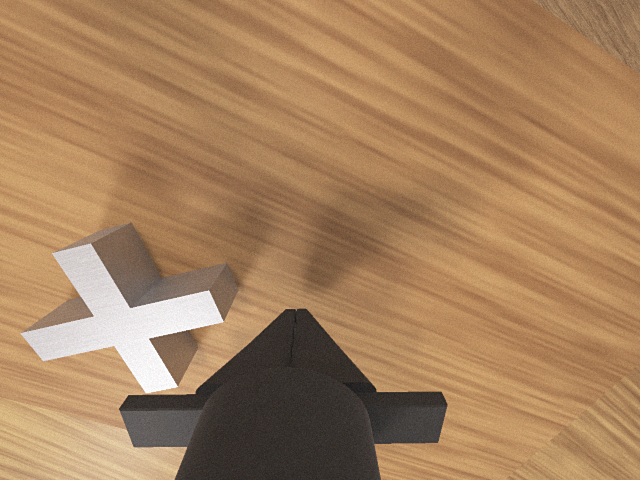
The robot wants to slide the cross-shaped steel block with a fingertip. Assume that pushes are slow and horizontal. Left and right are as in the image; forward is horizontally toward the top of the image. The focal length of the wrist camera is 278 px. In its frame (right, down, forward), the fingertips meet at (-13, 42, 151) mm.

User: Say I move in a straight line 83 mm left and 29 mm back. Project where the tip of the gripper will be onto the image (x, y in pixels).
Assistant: (153, 359)

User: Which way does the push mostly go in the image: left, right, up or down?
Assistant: left

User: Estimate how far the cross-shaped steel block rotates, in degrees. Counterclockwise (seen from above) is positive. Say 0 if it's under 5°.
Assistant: -35

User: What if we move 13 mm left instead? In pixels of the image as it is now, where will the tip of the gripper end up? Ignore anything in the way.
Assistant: (273, 317)
